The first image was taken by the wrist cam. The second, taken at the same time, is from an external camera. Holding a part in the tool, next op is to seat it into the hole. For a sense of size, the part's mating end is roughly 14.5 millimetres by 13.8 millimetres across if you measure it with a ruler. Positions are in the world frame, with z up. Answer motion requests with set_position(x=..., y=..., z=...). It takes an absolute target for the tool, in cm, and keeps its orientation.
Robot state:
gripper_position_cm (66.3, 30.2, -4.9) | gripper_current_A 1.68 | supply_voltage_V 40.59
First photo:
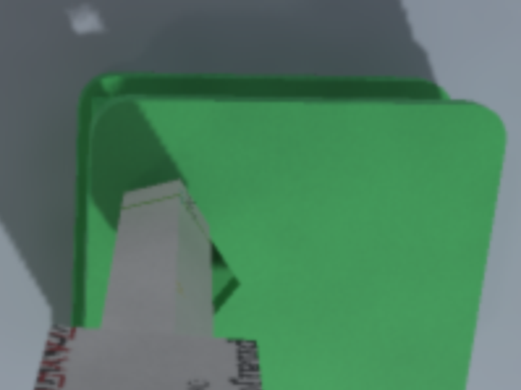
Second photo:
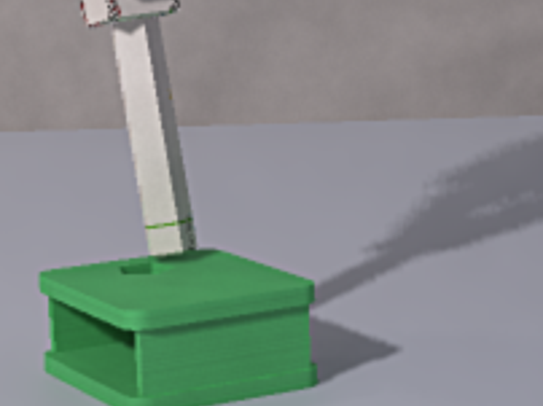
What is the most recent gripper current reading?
1.68 A
